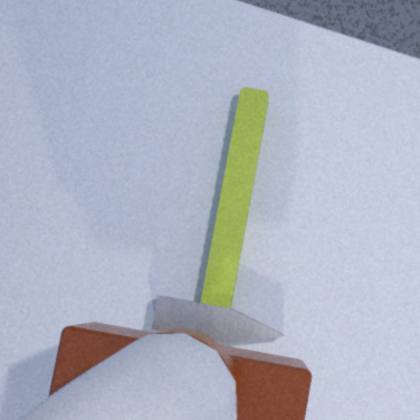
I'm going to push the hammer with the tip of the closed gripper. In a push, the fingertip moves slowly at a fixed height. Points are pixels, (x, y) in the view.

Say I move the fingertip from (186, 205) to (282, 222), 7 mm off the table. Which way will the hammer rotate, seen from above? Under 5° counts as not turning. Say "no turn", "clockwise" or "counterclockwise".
clockwise
